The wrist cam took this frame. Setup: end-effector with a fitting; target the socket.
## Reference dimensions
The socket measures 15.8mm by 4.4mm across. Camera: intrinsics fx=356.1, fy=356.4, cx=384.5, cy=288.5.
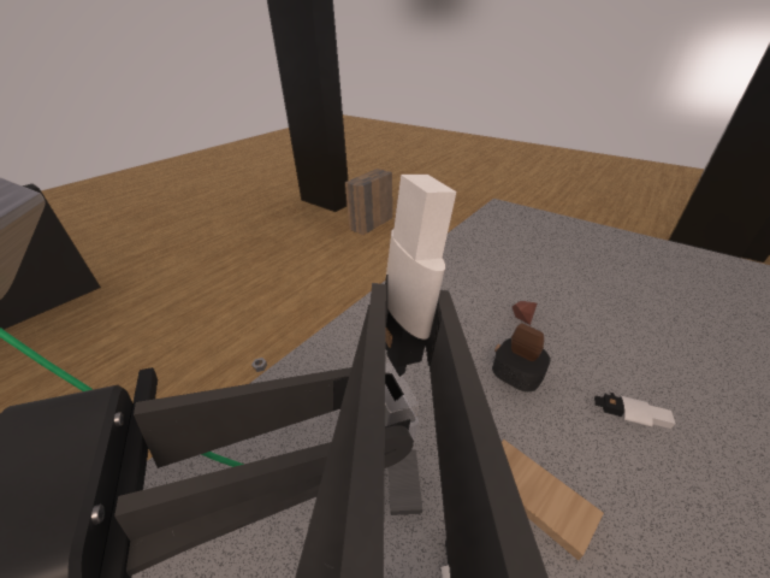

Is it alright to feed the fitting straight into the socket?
Yes. It's lined up and straight, so push it straight in.
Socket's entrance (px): [392, 384]
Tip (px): [396, 365]
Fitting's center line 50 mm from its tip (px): [414, 257]
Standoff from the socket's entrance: 12 mm
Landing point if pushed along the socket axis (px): [392, 385]
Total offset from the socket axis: 0 mm
